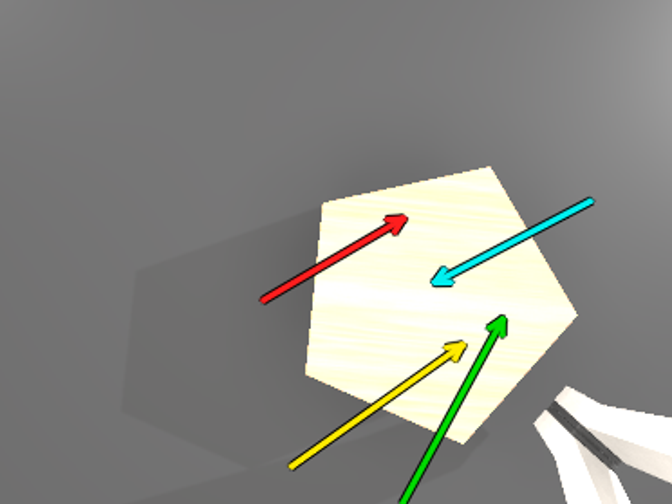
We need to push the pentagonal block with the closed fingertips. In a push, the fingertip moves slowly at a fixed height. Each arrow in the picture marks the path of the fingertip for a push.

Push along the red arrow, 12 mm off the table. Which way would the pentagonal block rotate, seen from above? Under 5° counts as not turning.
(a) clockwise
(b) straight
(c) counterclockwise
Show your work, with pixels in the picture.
The push goes from [263, 300] to [403, 218].
In the picture, it goes mostly right.
The center of mass is at [421, 289]. Projected to the push's height, it's at [417, 285].
The push's line passes above the center of mass.
Pushing right, above the center of mass, turns it clockwise.
Answer: a
